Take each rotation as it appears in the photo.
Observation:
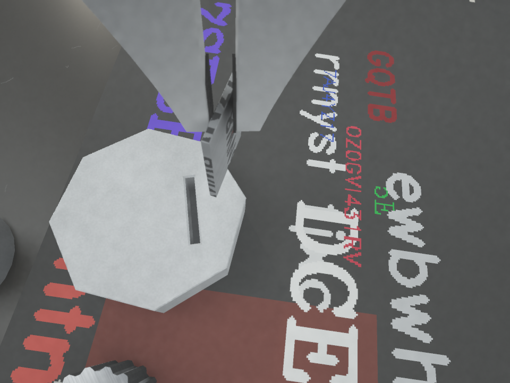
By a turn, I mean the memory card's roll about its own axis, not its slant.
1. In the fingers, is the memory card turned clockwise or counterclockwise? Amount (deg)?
Clockwise, 21°
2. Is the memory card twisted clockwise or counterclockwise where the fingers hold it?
Clockwise
